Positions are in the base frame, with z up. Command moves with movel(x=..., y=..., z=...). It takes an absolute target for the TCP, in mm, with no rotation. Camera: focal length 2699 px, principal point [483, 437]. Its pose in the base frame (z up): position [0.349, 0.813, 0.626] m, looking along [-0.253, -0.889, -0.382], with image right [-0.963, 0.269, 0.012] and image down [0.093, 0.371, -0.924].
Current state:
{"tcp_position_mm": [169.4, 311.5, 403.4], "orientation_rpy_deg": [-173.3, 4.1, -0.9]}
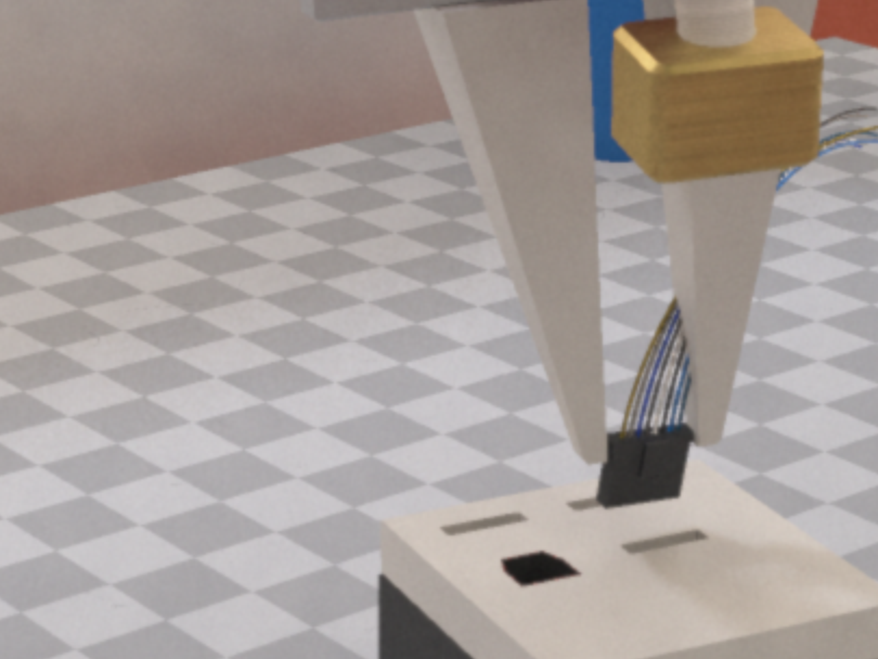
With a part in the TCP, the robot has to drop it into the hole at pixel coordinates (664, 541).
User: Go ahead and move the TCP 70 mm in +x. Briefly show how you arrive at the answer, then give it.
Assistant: Now at [169.4, 311.5, 403.4]
Move by [70.0, 0.0, 0.0]
x: 169.4 + 70.0 = 239.4
y: 311.5 + 0.0 = 311.5
z: 403.4 + 0.0 = 403.4
=> movel(x=239.4, y=311.5, z=403.4)

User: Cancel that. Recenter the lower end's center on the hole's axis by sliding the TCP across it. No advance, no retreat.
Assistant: movel(x=165.9, y=319.7, z=403.4)
